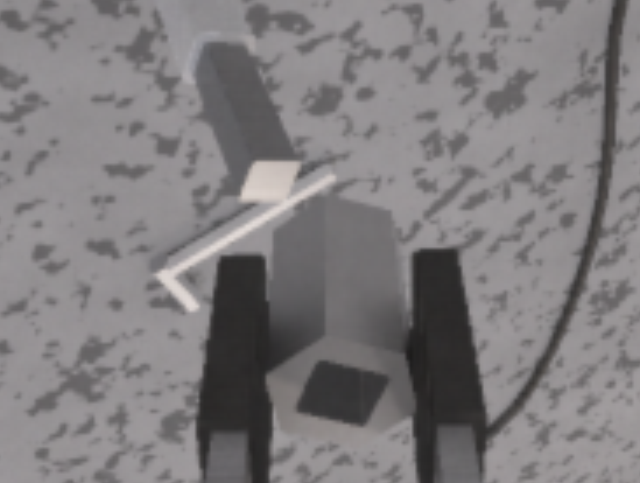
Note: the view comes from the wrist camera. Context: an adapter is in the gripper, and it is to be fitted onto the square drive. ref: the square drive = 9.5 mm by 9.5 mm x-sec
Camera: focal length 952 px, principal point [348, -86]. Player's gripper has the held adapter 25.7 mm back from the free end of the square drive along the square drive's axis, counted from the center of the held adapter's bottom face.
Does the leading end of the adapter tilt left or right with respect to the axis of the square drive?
right

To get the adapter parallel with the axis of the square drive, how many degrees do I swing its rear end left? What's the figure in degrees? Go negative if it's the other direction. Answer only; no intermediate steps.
-17

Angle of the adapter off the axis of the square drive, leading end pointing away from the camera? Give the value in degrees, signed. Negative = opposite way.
13

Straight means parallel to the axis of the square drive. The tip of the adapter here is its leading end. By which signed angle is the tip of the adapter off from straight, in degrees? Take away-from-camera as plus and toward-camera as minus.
+13°

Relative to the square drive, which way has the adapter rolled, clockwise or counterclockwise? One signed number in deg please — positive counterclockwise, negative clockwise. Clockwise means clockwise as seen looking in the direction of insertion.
0

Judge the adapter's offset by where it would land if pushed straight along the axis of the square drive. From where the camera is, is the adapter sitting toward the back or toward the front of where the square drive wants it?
front

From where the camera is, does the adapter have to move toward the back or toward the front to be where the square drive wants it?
back

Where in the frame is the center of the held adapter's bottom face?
[338, 245]

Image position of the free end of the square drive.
[269, 181]

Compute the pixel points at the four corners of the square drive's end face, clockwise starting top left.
[253, 161], [301, 161], [285, 201], [237, 202]

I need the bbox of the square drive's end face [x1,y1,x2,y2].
[237, 161, 301, 202]

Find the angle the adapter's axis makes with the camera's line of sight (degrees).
43°

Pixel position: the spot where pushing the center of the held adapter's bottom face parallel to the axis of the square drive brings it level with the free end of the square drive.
[286, 132]
